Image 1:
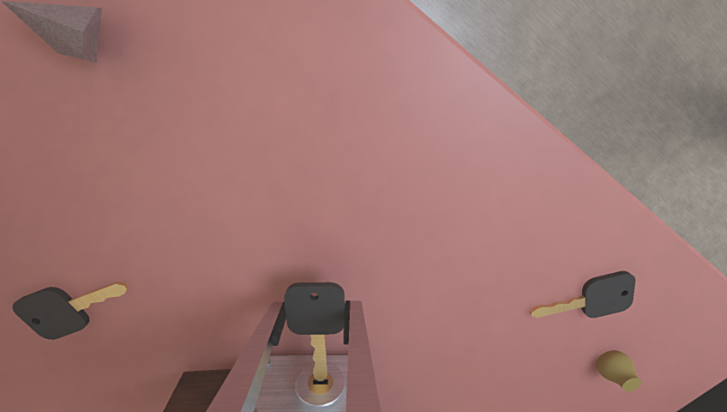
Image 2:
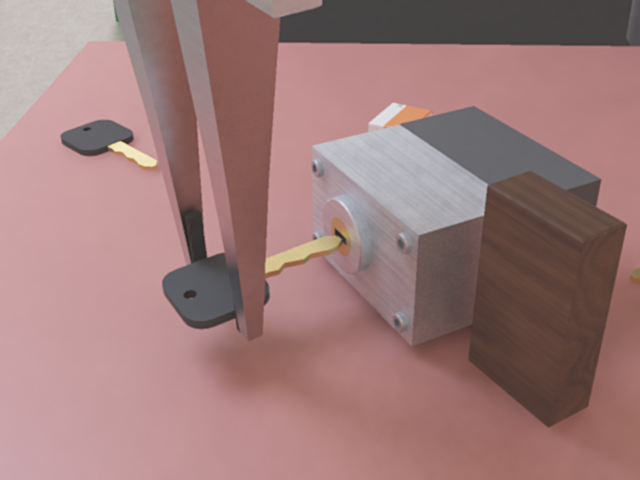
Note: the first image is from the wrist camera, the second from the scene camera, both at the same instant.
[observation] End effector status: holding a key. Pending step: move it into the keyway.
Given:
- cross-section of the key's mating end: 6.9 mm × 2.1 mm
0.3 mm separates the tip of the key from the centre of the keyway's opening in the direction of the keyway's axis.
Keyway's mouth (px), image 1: [320, 382]
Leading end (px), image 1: [320, 379]
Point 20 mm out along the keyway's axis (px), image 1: [320, 352]
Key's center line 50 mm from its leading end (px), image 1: [314, 297]
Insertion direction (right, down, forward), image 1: [-0.06, 0.92, 0.40]
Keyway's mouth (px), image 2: [340, 236]
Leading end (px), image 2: [340, 240]
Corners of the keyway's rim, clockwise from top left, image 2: [334, 227], [346, 238], [346, 246], [334, 234]
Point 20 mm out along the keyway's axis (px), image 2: [283, 253]
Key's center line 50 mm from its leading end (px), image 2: [195, 296]
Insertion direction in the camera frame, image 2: [0.88, -0.26, 0.39]
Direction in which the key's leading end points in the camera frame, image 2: [0.85, -0.33, 0.41]
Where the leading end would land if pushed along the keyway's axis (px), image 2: [340, 240]
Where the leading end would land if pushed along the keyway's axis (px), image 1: [320, 379]
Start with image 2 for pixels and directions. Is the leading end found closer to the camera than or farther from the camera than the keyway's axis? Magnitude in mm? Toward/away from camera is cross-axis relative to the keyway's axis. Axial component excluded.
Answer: Farther, 0.8 mm
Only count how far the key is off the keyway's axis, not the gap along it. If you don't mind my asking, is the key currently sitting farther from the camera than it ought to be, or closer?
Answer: farther
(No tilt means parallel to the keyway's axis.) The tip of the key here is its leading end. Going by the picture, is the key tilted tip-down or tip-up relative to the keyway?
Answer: tip-up
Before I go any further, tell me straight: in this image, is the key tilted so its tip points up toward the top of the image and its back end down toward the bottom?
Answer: Yes
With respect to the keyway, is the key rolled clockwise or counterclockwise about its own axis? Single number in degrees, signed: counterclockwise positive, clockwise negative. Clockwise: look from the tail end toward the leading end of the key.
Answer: -3
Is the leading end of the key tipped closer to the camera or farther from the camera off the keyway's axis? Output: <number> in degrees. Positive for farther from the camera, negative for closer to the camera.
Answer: 1
